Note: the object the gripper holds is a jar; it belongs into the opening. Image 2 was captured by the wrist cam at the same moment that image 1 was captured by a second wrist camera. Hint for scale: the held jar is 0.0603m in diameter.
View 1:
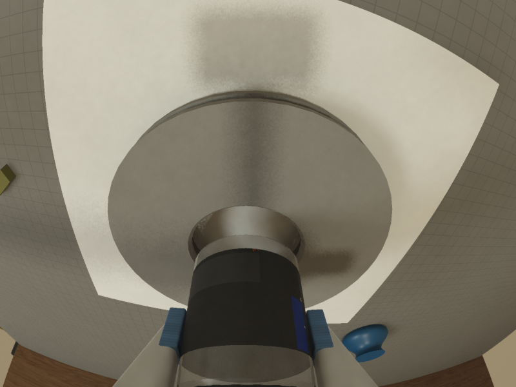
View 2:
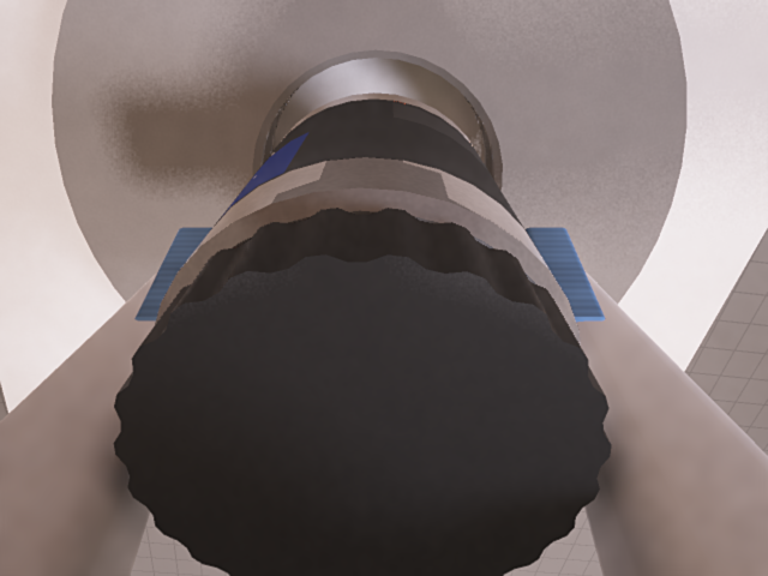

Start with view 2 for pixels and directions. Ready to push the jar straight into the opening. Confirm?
Yes. It's lined up and straight, so push it straight in.
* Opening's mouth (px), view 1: (246, 251)
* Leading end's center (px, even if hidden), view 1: (246, 268)
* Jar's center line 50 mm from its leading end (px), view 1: (246, 348)
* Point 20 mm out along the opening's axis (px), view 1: (246, 276)
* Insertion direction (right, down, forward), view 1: [-0.02, -0.59, 0.81]
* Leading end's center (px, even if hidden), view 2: (376, 208)
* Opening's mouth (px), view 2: (377, 186)
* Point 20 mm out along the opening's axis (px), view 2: (376, 210)
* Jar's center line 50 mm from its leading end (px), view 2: (371, 305)
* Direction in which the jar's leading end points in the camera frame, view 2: [0.00, -0.48, 0.88]
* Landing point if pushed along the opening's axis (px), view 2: (377, 190)
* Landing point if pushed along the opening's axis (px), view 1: (246, 249)
